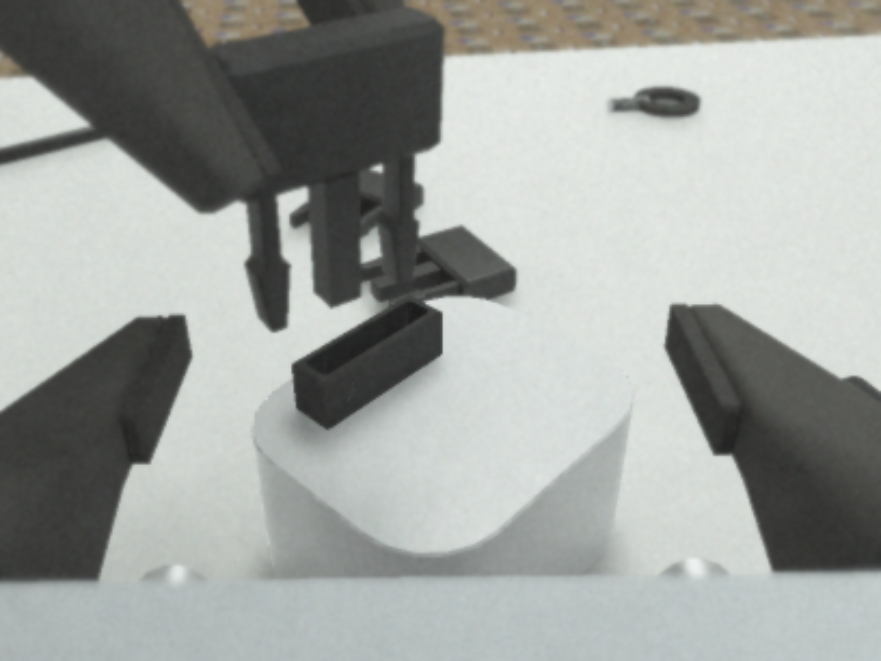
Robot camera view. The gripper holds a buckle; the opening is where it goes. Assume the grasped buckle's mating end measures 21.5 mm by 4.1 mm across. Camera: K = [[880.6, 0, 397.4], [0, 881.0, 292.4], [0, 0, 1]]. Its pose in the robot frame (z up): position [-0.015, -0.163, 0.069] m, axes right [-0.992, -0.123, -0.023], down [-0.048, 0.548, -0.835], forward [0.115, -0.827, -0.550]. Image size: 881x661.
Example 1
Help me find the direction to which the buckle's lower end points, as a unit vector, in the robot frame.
[0.03, -0.02, -1.00]
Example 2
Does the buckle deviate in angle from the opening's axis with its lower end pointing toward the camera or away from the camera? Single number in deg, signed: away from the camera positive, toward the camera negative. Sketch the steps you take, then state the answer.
Lower end at x=337, y=297
30 mm back along its center line: x=327, y=49
If it were straight, that would be at x=319, y=47
The difference has a component of 2.3 px toward the camera
At about 3.18 px/mm, that's 2.3 / 3.18 = 0.7 mm
Its tail end leans asin(0.7 / 30) = 1° that way, so its lower end points away from the camera
Final answer: 1
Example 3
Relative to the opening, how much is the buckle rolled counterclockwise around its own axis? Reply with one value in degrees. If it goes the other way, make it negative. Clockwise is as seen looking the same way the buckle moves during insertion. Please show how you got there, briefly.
Across its lower end, its midline runs from x=264, y=324 to x=405, y=273
Matched to the opening, that would run from x=273, y=332 to x=395, y=266
So it's rolled about 11° clockwise
Final answer: -11
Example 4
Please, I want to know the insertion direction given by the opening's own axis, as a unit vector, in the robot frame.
[0.00, 0.00, -1.00]
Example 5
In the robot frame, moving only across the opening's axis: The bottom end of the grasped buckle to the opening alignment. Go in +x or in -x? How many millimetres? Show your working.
Move right ≈ 3.9 mm, along [-0.98, -0.20, 0.00]
Move away from the camera ≈ 20.0 mm, along [0.20, -0.98, 0.00]
x: 3.9 × -0.98 + 20.0 × 0.2 = 0.2 mm
Final answer: 0.2 mm +x
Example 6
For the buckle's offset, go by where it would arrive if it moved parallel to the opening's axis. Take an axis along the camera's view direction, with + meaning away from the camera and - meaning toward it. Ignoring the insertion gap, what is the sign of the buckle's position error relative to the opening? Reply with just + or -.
-
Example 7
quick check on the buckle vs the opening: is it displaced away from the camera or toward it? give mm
toward the camera, 20.0 mm
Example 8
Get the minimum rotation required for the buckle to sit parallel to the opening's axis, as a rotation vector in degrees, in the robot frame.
[1, 2, 0]
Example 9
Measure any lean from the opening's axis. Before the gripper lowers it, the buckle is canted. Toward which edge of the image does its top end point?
Right
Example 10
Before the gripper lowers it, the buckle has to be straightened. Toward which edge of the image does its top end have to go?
Left
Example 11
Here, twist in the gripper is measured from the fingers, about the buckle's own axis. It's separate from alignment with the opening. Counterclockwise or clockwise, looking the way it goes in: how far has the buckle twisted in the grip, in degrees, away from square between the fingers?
clockwise, 27 degrees
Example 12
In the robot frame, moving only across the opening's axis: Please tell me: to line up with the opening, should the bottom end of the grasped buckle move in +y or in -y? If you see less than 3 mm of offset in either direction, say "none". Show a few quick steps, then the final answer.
Move right ≈ 3.9 mm, along [-0.98, -0.20, 0.00]
Move away from the camera ≈ 20.0 mm, along [0.20, -0.98, 0.00]
y: 3.9 × -0.2 + 20.0 × -0.98 = -20.4 mm
Final answer: -y
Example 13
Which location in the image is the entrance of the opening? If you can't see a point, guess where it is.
x=369, y=335
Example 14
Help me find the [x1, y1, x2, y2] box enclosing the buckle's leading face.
[256, 265, 414, 333]
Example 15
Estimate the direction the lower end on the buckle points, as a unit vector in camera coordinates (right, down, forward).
[-0.01, 0.82, 0.57]
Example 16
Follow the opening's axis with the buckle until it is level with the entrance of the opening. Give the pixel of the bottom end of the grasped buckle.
x=347, y=427
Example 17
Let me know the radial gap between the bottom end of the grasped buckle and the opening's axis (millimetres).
20.4
